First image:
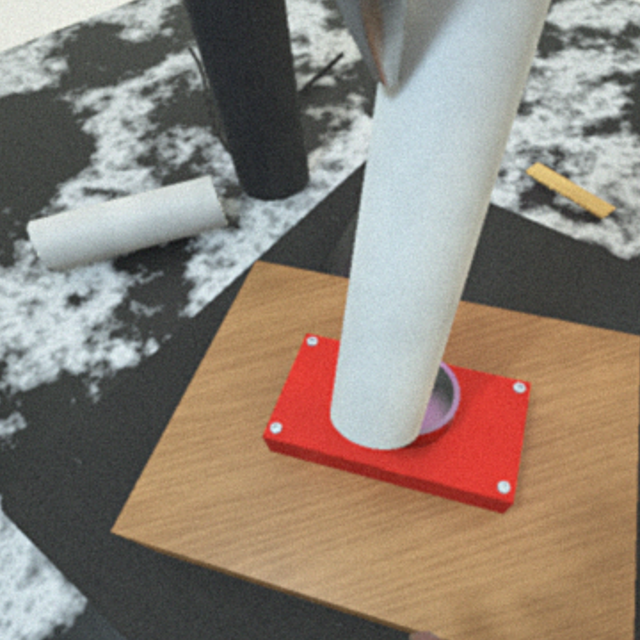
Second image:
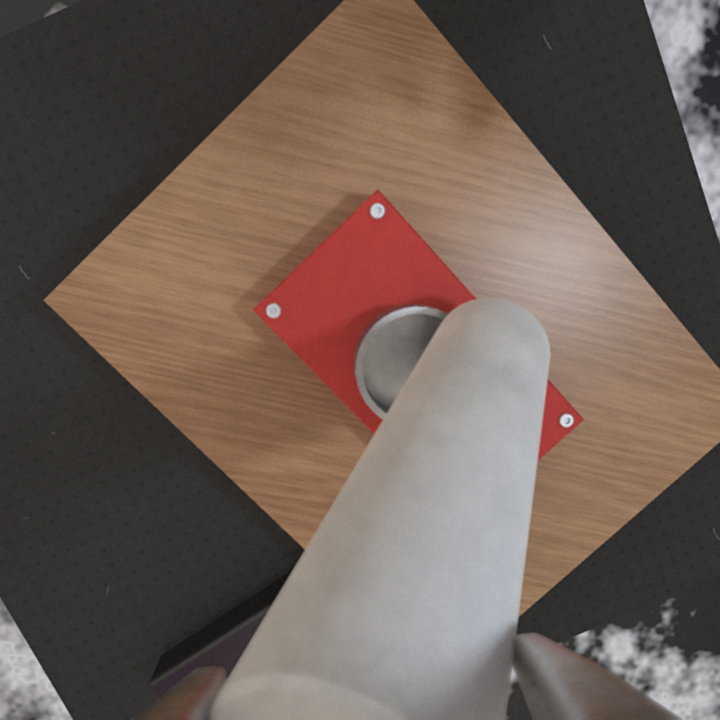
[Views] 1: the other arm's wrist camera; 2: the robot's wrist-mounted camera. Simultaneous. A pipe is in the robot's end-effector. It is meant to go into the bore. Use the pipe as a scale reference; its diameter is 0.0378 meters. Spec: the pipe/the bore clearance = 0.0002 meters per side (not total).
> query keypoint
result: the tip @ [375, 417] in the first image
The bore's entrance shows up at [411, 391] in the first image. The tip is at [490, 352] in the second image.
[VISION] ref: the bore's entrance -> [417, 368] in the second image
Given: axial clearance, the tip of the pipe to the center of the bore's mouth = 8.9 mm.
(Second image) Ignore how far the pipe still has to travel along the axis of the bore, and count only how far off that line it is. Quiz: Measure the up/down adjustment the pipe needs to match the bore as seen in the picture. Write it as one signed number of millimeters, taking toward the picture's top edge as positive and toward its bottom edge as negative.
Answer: -6.9 mm

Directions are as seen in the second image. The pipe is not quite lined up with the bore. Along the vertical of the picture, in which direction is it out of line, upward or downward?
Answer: Upward

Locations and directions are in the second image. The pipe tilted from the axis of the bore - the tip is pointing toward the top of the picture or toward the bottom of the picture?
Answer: up

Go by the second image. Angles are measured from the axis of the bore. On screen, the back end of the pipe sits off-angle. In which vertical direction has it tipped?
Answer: Down

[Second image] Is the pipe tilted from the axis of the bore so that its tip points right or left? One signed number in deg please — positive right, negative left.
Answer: 22

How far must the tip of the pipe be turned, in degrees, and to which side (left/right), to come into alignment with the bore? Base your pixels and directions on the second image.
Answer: 22 degrees, left
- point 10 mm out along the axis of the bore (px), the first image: [412, 379]
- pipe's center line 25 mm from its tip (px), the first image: [386, 367]
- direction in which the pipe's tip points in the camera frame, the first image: [-0.16, 0.79, 0.60]
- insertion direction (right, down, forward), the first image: [0.04, 0.46, 0.89]
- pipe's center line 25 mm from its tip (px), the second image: [478, 385]
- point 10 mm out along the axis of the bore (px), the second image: [422, 374]
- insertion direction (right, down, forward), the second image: [-0.05, -0.16, 0.99]
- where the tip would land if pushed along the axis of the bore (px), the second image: [483, 348]
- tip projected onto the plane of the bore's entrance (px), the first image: [375, 426]

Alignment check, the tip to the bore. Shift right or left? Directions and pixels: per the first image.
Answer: right

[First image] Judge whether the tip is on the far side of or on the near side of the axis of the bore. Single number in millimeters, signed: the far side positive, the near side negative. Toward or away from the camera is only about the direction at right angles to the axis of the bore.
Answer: -18.6
